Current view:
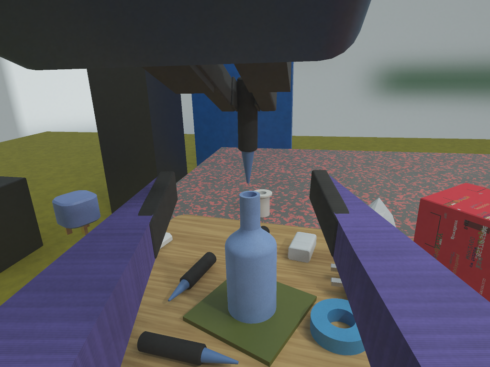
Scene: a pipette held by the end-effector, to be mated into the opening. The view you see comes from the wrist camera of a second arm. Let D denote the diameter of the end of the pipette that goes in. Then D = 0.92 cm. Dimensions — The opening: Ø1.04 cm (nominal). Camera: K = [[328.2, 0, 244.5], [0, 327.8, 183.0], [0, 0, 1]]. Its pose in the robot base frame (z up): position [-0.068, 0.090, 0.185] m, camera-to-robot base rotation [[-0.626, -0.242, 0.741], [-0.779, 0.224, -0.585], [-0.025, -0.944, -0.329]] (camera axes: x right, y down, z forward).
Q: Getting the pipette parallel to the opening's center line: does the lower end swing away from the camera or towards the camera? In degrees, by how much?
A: 2° towards
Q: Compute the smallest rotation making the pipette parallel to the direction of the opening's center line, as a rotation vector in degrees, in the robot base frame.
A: [0, 2, 0]
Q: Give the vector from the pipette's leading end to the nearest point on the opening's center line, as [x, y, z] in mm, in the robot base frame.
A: [-1.0, -0.5, 0.0]
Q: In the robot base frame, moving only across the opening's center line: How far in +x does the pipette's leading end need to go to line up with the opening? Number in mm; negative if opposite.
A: -1
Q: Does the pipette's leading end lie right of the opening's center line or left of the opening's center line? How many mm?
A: 1 mm left
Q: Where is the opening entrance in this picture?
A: (249, 194)
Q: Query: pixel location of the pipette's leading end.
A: (248, 182)
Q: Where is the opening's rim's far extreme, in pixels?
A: (249, 191)
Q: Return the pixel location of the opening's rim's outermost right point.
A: (256, 194)
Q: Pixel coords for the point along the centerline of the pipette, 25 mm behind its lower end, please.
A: (247, 148)
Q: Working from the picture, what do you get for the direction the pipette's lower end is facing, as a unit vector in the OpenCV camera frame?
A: [0.01, 0.93, 0.36]
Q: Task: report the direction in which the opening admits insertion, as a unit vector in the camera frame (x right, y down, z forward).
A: [0.02, 0.94, 0.33]
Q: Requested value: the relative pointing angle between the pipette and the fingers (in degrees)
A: 68
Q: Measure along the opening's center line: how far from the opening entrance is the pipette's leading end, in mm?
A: 8 mm
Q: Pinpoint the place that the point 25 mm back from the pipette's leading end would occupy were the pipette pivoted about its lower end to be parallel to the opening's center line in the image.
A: (247, 148)
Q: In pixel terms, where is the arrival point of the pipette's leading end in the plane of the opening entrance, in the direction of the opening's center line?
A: (248, 194)
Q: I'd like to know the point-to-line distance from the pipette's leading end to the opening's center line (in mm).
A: 1
